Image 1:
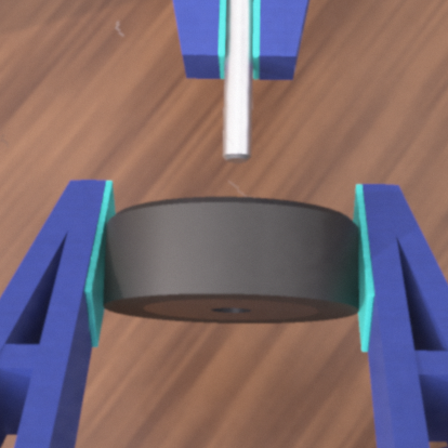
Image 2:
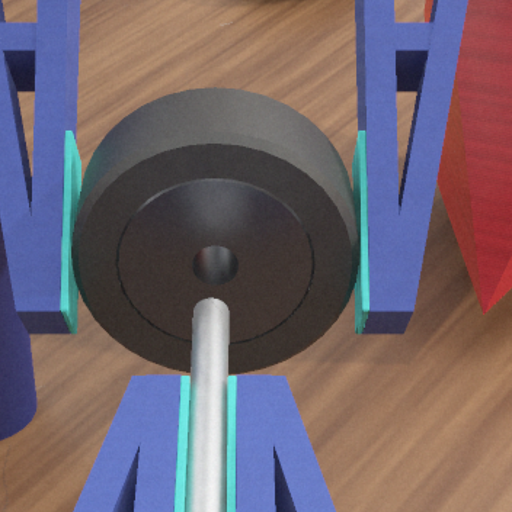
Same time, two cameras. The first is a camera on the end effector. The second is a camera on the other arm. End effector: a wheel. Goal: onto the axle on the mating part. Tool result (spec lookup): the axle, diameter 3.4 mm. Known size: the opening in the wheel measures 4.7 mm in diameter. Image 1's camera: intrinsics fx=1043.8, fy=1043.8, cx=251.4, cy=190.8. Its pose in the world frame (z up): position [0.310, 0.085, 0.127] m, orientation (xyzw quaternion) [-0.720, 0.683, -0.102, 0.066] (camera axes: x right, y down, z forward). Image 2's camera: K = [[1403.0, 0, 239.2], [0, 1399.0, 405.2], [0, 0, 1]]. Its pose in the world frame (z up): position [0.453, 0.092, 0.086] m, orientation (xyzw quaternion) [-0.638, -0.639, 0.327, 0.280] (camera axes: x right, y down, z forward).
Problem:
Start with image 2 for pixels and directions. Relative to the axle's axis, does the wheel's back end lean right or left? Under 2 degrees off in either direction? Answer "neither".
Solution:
neither
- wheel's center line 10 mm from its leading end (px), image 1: (231, 308)
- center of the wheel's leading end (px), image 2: (215, 265)
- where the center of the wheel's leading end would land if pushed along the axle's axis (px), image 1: (234, 160)
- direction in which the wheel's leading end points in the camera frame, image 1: [0.02, -0.97, 0.23]
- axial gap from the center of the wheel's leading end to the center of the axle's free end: 7.5 mm
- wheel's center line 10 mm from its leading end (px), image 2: (216, 214)
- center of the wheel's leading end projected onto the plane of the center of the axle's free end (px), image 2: (214, 308)
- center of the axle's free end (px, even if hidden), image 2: (211, 310)
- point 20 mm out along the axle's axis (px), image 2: (214, 203)
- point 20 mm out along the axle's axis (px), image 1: (233, 330)
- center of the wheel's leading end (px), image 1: (233, 222)
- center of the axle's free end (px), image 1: (237, 160)
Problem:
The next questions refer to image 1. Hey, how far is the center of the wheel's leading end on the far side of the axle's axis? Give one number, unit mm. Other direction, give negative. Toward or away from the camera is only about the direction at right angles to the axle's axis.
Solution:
-0.2
